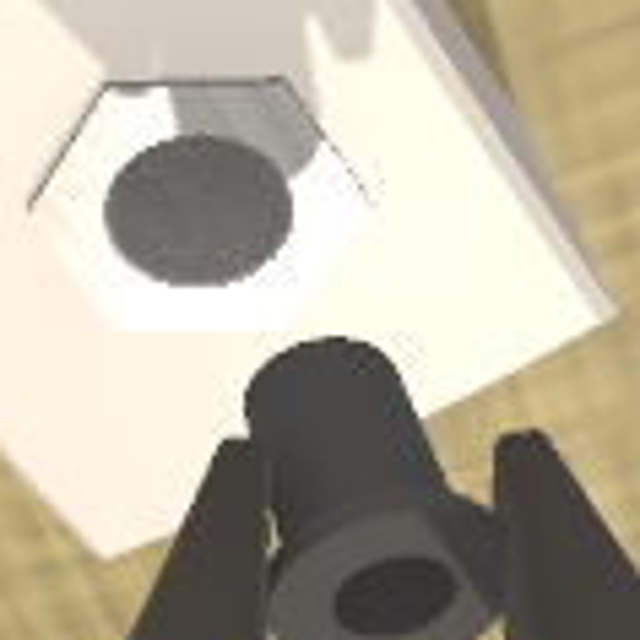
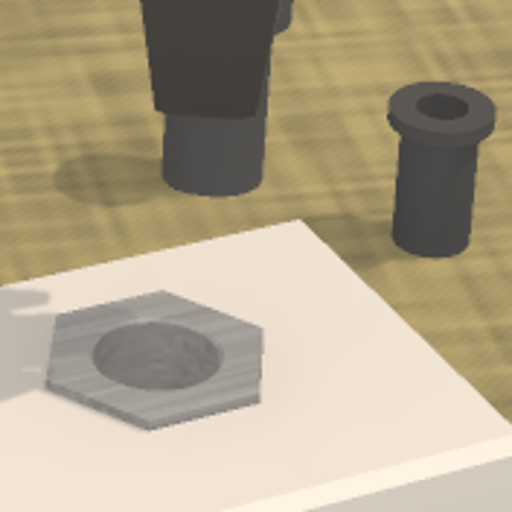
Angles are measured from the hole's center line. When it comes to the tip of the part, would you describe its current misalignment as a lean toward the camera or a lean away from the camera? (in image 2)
Toward

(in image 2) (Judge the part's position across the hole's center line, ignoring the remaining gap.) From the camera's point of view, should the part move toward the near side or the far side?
Toward the near side.

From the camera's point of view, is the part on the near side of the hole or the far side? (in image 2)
The far side.

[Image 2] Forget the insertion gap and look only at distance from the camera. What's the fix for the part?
Move it toward the camera.

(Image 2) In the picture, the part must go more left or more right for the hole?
More left

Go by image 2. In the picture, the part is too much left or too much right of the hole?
Too much right

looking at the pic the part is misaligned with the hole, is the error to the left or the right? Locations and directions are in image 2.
to the right
